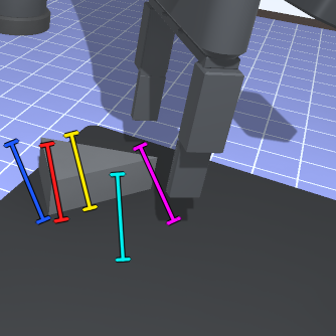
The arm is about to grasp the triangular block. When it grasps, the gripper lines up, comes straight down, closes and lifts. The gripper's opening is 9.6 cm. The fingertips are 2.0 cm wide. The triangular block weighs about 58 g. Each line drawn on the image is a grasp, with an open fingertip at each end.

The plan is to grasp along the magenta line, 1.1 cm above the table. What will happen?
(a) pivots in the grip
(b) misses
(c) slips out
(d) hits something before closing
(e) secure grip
e
